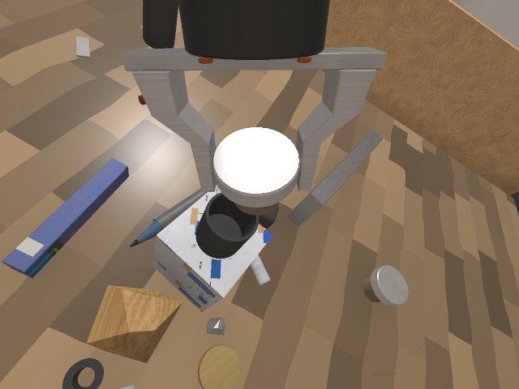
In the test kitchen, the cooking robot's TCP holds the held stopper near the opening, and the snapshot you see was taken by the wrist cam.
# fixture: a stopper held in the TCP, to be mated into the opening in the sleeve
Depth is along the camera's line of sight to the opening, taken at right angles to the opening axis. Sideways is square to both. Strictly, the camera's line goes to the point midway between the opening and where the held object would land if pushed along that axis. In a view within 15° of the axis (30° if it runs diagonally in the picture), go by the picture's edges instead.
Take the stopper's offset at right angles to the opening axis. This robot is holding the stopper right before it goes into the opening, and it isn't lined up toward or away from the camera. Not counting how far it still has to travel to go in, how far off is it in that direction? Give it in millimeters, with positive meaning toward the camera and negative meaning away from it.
-9.1 mm
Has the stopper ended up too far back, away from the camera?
Yes
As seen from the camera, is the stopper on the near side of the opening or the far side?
far
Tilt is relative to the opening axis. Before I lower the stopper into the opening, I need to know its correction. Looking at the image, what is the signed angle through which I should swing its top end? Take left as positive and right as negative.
-19°
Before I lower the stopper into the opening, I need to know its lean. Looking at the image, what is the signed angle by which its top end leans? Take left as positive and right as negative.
19°
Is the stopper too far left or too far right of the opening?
right
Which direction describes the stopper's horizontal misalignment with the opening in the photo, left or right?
Right
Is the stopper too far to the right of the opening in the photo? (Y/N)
Y
